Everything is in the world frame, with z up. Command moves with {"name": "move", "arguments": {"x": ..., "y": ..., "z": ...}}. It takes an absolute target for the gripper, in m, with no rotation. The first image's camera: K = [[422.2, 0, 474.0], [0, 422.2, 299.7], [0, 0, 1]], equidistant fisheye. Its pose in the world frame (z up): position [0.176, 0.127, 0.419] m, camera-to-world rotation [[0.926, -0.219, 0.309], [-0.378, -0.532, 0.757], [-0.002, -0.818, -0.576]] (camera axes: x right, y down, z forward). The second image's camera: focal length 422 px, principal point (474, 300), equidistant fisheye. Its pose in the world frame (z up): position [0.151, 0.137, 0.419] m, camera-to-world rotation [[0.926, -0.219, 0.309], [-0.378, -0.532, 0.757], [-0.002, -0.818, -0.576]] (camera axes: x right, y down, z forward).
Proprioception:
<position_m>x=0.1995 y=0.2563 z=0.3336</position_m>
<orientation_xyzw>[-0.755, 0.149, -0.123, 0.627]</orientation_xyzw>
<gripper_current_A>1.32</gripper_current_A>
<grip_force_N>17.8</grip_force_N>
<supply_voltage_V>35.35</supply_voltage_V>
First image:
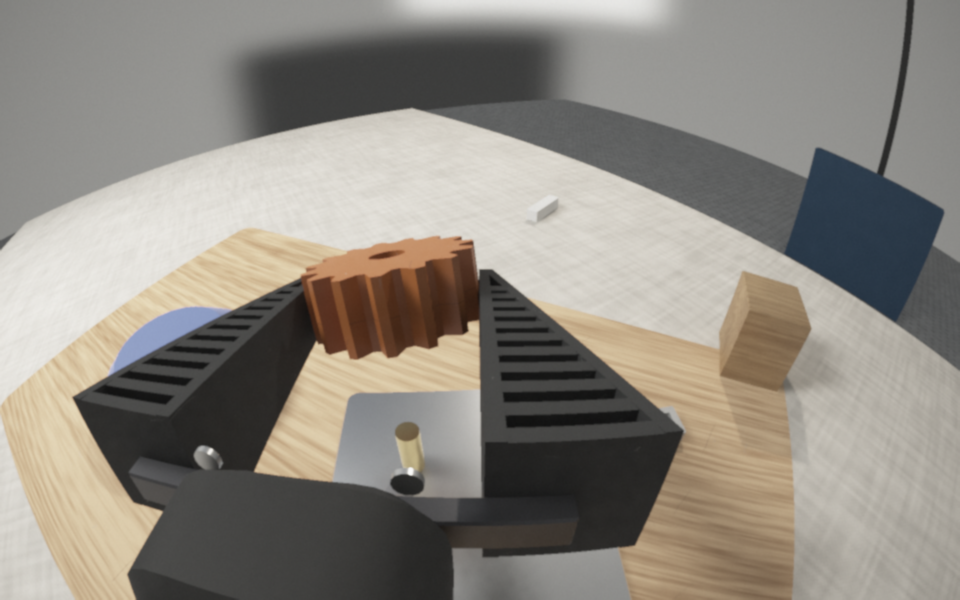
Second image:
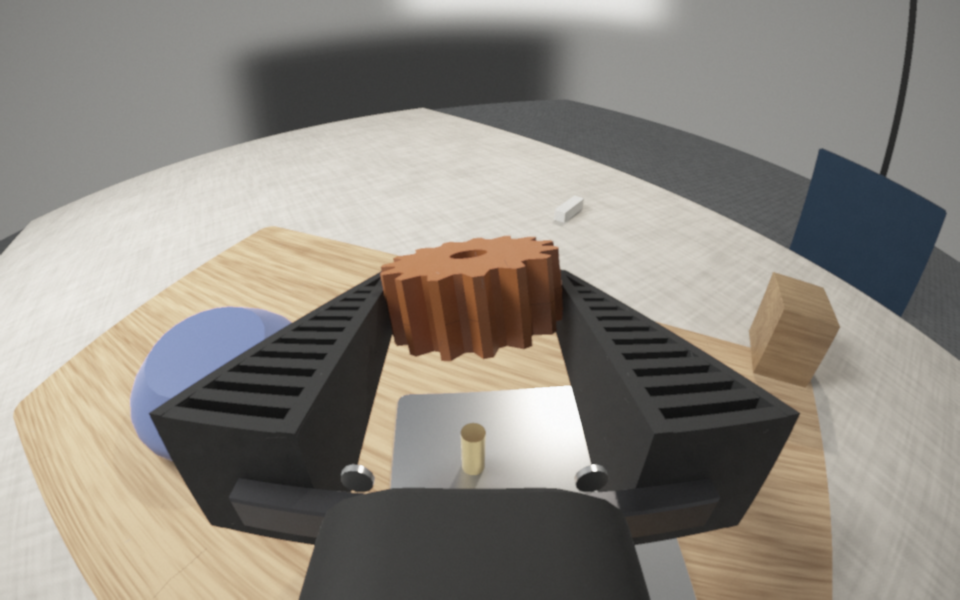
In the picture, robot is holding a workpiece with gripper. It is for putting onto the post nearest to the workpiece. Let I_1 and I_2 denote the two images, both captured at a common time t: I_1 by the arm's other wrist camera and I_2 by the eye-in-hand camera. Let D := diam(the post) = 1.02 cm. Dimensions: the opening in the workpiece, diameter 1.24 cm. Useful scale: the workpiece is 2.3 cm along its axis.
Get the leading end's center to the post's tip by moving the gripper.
{"name": "move", "arguments": {"x": 0.1945, "y": 0.2485, "z": 0.2844}}

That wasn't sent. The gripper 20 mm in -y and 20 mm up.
{"name": "move", "arguments": {"x": 0.1995, "y": 0.2363, "z": 0.3536}}
